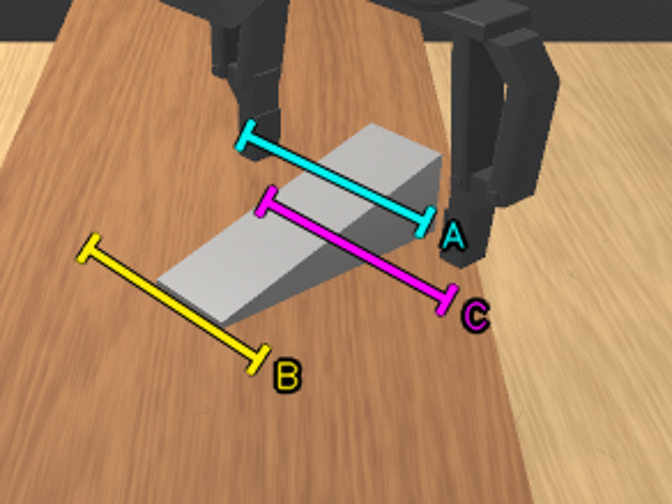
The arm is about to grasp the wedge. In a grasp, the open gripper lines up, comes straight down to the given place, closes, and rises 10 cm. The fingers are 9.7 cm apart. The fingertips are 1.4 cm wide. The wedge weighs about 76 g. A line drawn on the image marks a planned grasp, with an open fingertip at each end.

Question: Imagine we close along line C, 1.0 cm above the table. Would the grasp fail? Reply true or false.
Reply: false
